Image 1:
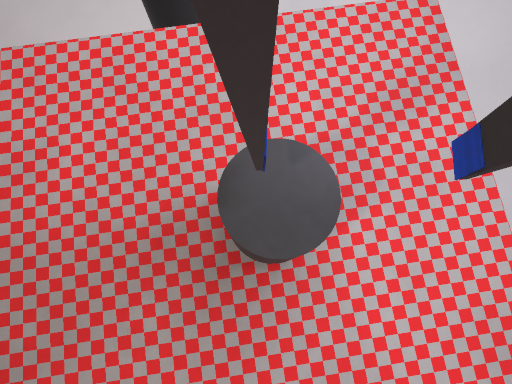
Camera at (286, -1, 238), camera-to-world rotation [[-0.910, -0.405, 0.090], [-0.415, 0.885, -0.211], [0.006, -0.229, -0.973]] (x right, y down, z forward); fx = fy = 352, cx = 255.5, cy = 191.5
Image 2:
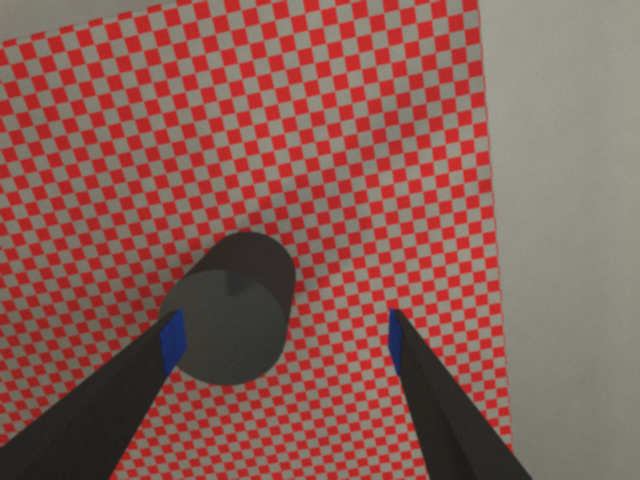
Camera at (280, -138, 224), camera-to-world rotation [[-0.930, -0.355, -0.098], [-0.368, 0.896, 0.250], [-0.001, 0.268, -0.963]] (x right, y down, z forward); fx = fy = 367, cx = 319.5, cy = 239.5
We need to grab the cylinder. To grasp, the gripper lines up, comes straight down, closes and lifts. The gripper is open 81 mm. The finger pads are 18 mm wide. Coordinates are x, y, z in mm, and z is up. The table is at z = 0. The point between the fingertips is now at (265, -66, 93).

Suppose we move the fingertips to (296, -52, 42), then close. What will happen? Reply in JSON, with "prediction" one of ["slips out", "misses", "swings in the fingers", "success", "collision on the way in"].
{"prediction": "success"}

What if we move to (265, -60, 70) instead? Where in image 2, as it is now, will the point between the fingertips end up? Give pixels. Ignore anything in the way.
(286, 313)

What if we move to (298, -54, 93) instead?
(199, 324)

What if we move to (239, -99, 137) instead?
(409, 339)

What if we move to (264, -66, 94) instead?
(289, 329)

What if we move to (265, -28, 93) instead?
(255, 402)

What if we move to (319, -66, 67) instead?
(179, 259)

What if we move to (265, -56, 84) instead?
(280, 336)
